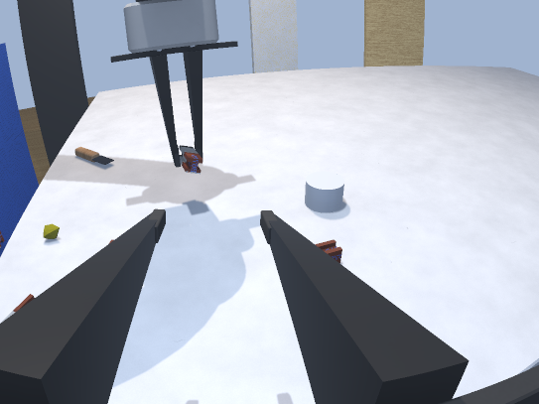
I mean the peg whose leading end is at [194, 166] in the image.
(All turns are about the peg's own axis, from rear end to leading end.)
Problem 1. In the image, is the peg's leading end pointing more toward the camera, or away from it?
toward

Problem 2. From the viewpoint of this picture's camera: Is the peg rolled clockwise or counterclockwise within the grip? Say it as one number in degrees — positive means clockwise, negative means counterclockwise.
+17.8

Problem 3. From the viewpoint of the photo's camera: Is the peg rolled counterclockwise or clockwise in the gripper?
clockwise
